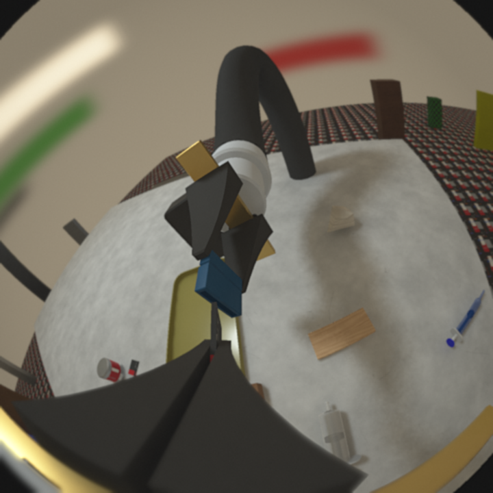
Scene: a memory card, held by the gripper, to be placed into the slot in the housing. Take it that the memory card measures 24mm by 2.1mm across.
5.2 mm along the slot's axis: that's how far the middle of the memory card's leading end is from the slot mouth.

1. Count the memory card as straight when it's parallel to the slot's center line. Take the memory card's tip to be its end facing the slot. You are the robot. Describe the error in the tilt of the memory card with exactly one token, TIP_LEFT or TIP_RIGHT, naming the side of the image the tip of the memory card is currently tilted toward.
TIP_LEFT
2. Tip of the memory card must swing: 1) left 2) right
2
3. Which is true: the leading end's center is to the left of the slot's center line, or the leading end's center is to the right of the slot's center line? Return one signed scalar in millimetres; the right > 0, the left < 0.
-1.0
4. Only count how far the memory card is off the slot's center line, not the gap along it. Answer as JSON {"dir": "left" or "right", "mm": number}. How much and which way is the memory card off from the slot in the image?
{"dir": "left", "mm": 1.0}
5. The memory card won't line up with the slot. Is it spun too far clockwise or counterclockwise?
It's spun 31.6° too far clockwise.
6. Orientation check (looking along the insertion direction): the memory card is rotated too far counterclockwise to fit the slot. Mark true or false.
False
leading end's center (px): (217, 315)
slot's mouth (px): (220, 305)
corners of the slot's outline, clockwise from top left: (199, 292), (204, 290), (237, 315), (232, 316)
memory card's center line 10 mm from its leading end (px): (216, 336)
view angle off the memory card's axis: 62.5 degrees
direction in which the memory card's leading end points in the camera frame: [-0.07, -0.68, 0.73]
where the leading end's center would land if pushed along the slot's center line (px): (217, 305)
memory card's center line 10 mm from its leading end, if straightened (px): (215, 336)
